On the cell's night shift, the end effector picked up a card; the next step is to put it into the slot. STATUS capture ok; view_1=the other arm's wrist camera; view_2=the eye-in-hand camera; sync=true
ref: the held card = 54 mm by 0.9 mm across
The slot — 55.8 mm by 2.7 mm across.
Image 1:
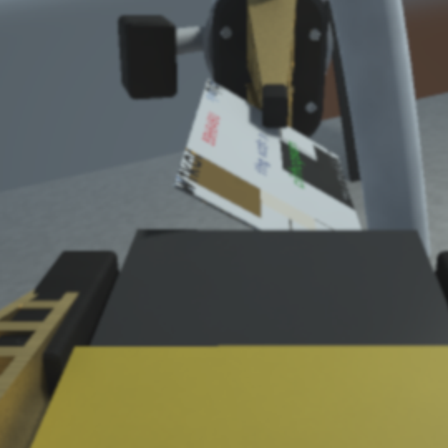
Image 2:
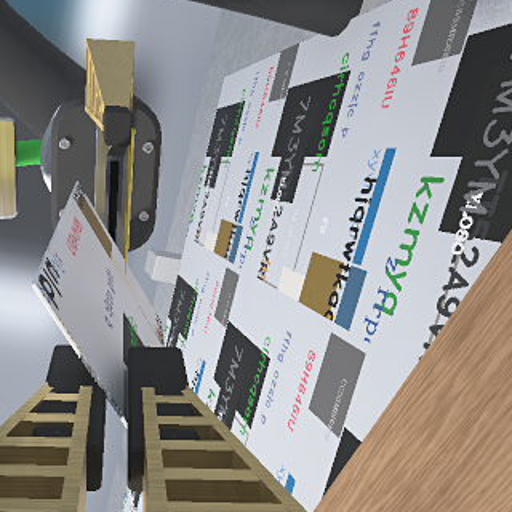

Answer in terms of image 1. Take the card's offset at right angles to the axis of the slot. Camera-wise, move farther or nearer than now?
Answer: Nearer

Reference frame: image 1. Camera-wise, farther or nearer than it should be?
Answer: Farther

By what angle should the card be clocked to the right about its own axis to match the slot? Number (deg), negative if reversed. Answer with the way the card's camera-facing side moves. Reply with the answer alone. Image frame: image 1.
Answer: -32.2

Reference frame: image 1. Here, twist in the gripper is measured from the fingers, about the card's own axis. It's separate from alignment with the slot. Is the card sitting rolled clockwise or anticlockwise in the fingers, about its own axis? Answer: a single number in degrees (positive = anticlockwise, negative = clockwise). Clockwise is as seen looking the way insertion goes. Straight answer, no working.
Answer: 30.9

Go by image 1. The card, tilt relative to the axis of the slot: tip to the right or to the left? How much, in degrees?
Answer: 1.8° right

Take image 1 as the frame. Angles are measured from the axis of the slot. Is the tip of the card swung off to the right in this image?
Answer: Yes.

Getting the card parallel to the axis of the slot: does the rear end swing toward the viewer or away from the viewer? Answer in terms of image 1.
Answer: toward

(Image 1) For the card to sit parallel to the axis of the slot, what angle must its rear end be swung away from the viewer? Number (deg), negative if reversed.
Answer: -2.7
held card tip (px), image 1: [283, 243]
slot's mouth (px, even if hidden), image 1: [277, 240]
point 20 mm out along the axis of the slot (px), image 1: [277, 194]
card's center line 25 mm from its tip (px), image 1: [279, 194]
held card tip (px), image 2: [120, 255]
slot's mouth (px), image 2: [111, 247]
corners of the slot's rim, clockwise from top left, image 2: [110, 160], [119, 161], [112, 323], [104, 323]
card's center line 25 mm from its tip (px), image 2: [120, 284]
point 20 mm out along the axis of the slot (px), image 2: [106, 269]
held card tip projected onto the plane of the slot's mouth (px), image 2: [121, 251]
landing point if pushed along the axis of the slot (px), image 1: [284, 253]

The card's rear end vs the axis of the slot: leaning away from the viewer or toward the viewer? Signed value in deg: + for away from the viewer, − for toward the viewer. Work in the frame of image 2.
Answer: -2.2

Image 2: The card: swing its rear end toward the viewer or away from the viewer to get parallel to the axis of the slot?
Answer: away

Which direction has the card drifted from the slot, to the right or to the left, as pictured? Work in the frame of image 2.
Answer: It has drifted to the right.
